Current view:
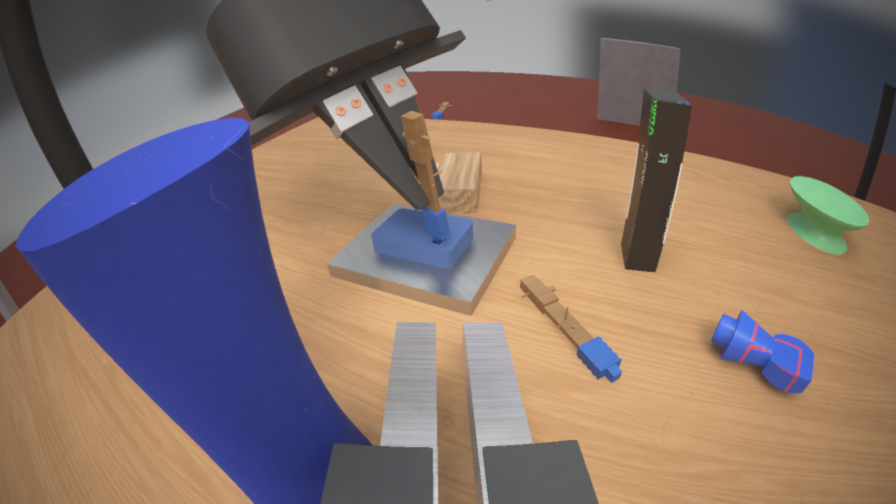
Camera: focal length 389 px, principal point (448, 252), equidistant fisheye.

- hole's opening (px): (437, 240)
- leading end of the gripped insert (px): (440, 239)
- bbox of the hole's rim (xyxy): [431, 237, 444, 244]
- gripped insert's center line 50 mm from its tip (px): (420, 153)
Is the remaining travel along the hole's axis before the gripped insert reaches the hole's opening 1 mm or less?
yes
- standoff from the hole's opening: 0.6 mm
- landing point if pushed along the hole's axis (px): (440, 240)
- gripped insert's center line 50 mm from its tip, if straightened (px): (430, 145)
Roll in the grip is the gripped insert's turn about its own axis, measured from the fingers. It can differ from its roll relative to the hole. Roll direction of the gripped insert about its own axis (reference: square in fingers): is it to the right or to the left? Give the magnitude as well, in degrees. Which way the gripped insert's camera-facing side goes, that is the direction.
Hard to tell from this view: probably between 34 degrees left and 12 degrees right. I'd look again from closer, or from another side.
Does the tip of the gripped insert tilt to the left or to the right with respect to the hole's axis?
right
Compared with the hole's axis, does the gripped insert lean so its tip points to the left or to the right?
right
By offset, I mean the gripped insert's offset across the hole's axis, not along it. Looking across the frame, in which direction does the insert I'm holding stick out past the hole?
To the right.
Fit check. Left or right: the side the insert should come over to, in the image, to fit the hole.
Left
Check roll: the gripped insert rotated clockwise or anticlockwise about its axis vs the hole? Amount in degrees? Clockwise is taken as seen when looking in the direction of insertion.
Can't tell exactly from this view: probably between 33 degrees clockwise and 14 degrees anticlockwise. A closer look or another angle would help.
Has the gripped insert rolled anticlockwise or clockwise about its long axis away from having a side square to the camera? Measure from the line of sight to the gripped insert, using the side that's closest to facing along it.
anticlockwise
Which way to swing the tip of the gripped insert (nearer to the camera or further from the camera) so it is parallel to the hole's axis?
nearer
